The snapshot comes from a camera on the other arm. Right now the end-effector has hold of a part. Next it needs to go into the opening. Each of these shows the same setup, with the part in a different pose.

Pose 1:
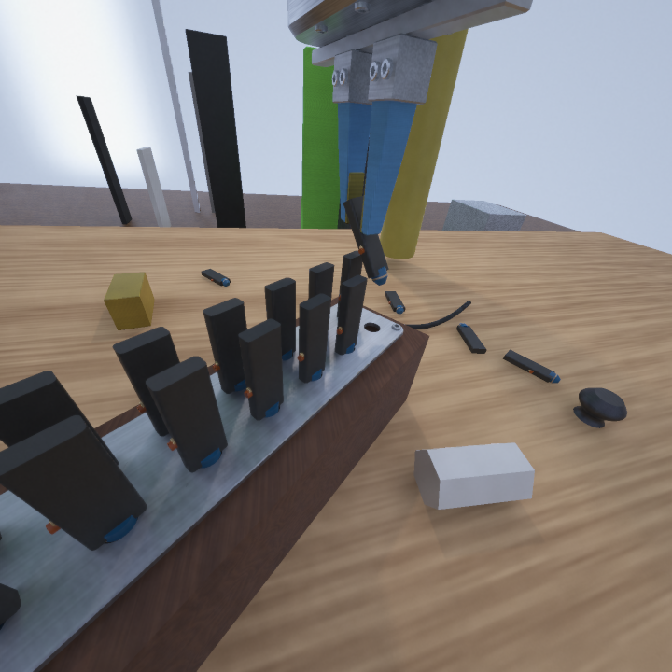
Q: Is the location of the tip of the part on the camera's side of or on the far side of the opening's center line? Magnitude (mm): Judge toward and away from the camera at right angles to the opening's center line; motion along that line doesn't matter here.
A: Far side, 1.9 mm
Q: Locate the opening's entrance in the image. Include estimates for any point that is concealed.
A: x=372, y=327
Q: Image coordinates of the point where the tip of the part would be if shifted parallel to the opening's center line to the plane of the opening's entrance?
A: x=373, y=325

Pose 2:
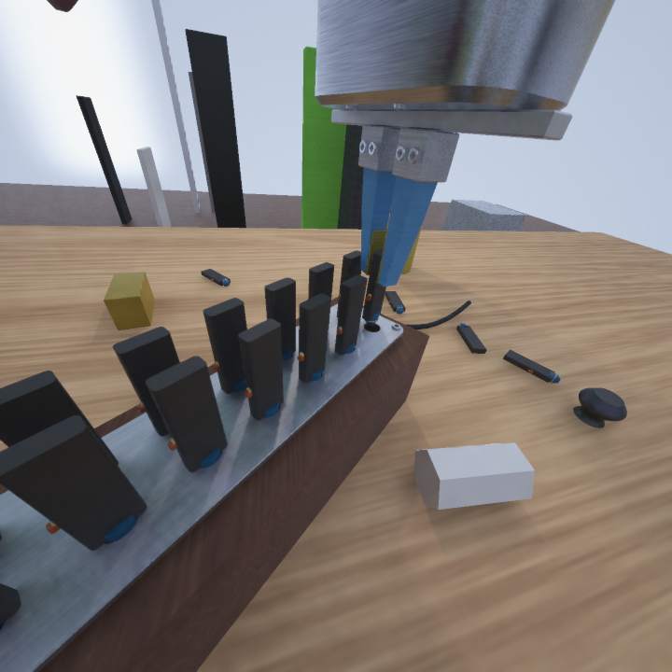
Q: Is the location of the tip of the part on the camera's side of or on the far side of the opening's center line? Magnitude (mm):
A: Far side, 3.9 mm
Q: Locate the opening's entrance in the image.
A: x=372, y=327
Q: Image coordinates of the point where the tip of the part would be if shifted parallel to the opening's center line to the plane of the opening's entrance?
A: x=369, y=323
